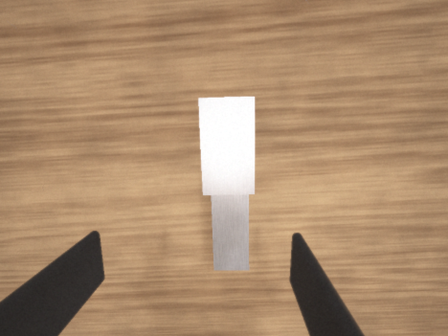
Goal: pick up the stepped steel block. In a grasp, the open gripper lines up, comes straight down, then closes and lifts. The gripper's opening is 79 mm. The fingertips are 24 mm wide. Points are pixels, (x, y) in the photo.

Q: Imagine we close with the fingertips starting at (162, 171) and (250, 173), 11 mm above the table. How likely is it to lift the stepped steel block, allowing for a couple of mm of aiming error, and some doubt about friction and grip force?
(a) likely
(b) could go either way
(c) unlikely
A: b
